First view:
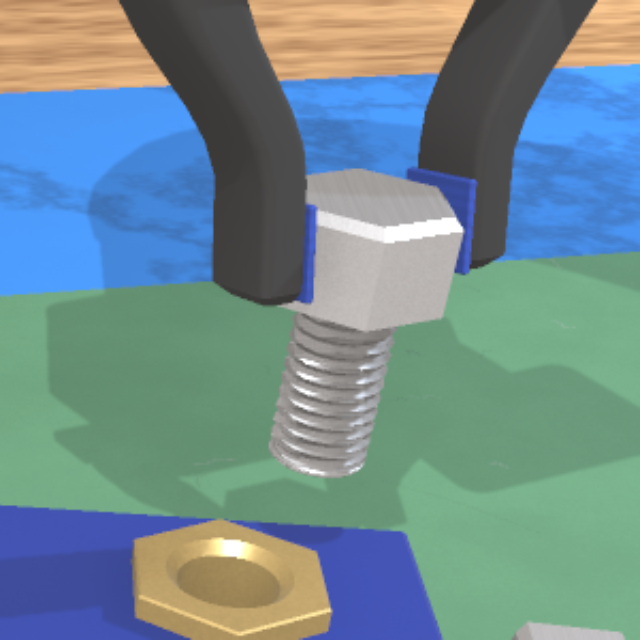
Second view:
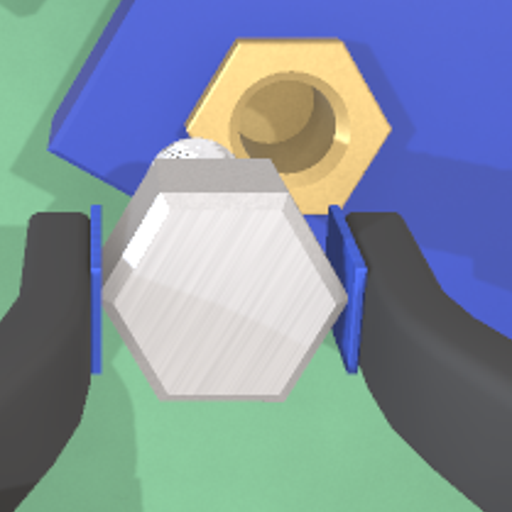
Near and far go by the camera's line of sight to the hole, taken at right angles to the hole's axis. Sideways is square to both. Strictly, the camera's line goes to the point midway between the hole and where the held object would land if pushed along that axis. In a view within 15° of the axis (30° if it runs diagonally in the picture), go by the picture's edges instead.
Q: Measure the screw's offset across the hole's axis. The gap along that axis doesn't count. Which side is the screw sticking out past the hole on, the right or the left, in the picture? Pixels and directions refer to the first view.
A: right

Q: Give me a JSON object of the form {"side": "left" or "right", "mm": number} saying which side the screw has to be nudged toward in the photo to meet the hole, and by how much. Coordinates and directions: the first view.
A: {"side": "left", "mm": 11}

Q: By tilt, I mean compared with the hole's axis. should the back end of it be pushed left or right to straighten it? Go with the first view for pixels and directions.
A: left

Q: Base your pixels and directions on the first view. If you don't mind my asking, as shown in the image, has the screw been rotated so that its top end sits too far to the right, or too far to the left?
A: Its top end sits 2° too far to the right.

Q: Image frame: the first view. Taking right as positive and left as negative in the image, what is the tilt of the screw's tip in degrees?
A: -2°

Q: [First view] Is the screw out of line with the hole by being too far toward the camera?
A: No
